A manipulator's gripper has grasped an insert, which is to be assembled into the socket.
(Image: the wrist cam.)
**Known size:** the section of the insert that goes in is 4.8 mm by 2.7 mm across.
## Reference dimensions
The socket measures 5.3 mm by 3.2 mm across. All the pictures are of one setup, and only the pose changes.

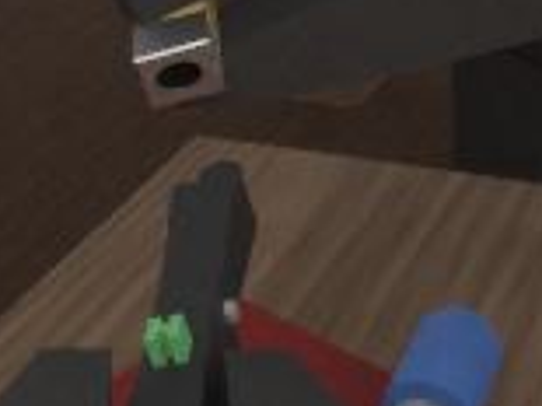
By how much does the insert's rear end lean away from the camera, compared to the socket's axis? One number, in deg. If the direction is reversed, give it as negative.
-3
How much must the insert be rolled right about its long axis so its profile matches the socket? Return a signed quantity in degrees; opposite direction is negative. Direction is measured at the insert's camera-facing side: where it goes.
+1
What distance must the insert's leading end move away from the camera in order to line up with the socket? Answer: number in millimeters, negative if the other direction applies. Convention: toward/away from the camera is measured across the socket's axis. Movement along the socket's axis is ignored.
-4
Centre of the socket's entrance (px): [179, 76]

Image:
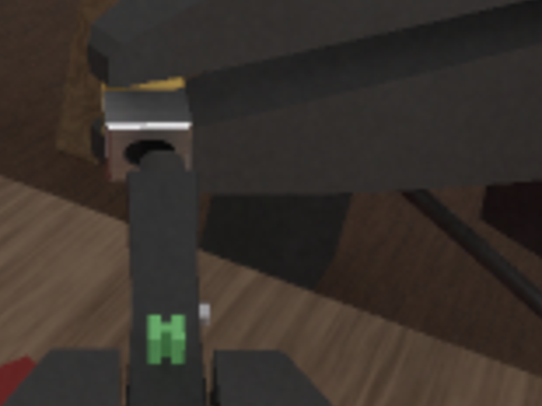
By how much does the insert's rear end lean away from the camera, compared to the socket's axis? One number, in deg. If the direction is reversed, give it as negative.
+1
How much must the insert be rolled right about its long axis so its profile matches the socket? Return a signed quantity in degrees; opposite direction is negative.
0
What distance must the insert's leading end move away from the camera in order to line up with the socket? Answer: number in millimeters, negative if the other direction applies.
0
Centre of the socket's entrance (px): [149, 153]

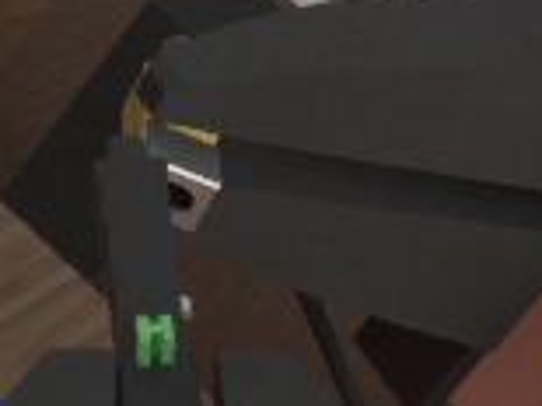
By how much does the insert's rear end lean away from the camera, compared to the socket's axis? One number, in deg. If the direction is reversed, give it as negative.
+3
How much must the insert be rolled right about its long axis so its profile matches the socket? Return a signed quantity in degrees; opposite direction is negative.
+24
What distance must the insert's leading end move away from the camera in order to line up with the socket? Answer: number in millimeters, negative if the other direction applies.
+7
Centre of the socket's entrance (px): [170, 196]

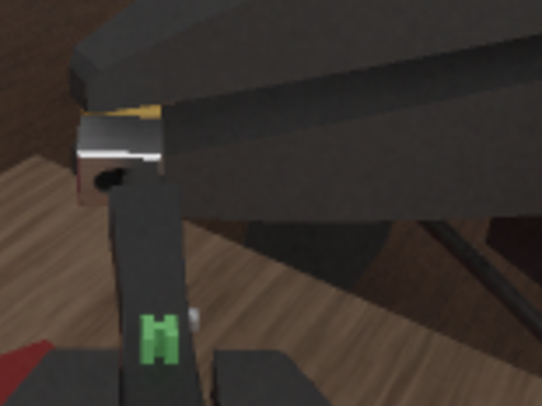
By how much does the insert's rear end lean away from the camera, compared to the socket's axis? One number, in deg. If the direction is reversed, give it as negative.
-4
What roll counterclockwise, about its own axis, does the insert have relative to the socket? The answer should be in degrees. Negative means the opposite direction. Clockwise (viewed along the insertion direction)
0
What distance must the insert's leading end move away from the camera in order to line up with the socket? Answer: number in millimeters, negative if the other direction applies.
+1
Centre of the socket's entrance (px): [119, 182]

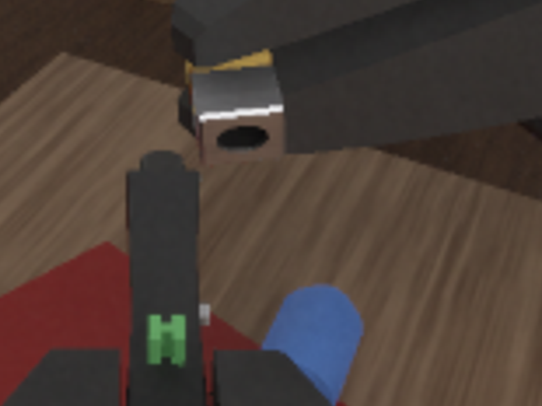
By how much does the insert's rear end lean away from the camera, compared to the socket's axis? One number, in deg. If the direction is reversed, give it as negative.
-7
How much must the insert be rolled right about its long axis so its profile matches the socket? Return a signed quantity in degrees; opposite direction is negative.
-6
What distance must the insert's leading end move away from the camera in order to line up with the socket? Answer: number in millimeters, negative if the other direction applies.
0
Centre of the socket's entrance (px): [242, 139]

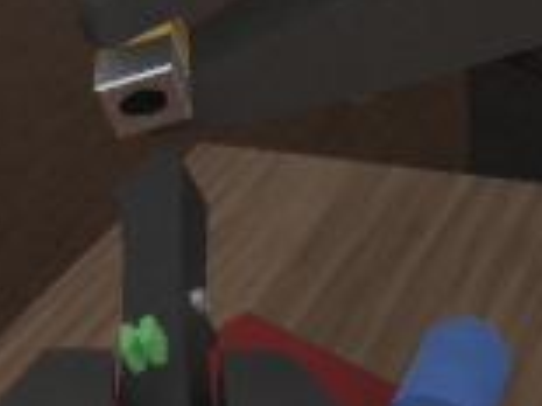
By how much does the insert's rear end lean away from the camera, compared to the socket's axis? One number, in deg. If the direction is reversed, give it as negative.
0
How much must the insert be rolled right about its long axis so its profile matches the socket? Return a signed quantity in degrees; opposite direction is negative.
+8
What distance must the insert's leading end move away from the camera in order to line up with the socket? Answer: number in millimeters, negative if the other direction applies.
-3
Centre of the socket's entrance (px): [143, 104]

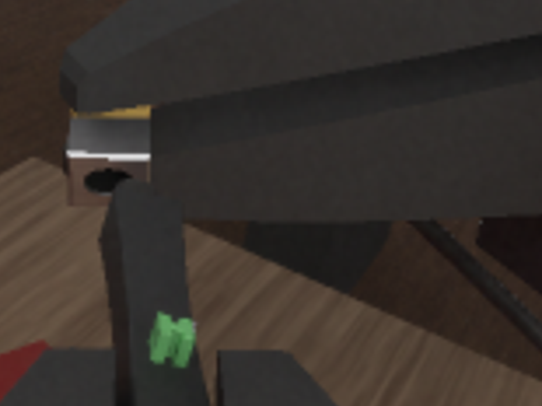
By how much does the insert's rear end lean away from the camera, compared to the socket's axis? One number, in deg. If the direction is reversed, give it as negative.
-6
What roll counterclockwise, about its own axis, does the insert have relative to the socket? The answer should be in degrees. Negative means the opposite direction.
-15
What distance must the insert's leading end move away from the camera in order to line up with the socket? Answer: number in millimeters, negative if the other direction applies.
+1
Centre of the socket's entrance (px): [109, 182]
